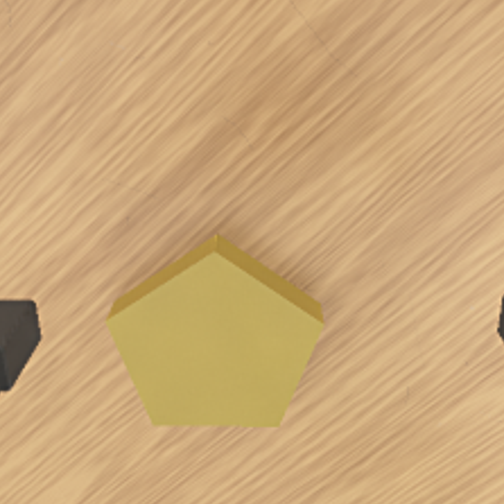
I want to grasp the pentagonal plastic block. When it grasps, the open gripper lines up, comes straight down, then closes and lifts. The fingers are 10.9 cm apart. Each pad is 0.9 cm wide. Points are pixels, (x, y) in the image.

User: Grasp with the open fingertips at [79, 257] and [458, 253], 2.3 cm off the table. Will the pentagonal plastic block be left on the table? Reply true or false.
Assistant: true
